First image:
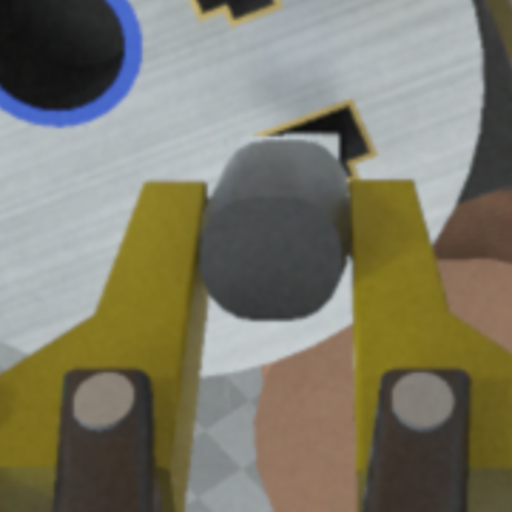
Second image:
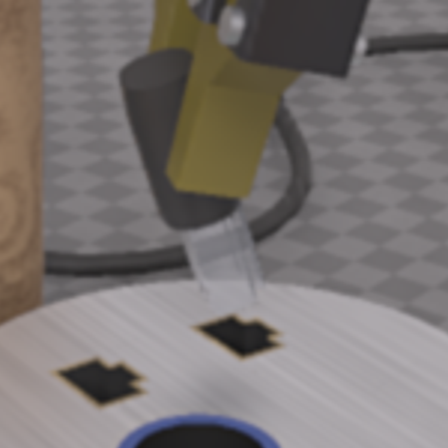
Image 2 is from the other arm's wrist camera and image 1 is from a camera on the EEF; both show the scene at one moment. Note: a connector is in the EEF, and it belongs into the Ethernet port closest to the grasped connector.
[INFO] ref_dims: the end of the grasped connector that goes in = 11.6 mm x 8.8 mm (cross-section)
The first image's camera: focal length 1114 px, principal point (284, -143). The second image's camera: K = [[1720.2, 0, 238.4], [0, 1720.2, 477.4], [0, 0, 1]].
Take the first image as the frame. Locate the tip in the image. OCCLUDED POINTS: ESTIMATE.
(290, 163)
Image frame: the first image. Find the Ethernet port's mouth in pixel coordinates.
(315, 145)
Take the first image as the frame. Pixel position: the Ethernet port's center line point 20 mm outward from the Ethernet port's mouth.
(312, 234)
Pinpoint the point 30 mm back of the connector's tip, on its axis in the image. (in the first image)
(275, 235)
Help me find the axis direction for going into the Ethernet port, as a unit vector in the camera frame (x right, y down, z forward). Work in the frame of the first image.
[0.04, -0.24, 0.97]
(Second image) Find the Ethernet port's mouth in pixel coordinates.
(237, 336)
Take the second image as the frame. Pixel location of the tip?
(227, 294)
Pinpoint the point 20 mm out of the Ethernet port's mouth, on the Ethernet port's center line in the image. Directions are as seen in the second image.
(240, 216)
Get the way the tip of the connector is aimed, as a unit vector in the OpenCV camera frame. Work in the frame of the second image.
[0.26, 0.77, 0.58]
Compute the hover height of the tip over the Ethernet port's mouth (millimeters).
9 mm
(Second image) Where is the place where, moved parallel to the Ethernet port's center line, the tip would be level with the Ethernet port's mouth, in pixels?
(226, 346)
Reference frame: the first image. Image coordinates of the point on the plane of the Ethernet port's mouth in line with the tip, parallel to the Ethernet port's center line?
(292, 127)
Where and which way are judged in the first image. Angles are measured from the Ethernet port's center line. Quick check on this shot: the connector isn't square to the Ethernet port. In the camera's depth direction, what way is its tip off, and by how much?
Away from the camera, 17°
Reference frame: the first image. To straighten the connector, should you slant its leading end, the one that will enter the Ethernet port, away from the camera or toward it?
toward
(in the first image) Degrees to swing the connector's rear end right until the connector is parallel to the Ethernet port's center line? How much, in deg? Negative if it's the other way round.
1
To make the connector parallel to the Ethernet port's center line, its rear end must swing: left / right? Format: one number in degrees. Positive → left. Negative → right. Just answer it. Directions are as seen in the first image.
-1
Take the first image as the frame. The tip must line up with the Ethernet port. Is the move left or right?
Right
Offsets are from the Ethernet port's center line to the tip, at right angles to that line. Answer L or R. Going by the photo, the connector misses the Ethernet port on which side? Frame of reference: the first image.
L
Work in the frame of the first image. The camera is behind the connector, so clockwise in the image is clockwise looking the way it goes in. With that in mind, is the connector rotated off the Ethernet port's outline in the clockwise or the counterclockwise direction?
It's rotated off in the clockwise direction.
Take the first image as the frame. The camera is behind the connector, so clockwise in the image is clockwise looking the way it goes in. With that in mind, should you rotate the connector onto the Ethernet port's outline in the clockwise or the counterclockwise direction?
Rotate it in the counterclockwise direction.
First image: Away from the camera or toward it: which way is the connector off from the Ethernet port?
toward
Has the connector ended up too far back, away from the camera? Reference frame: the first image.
No
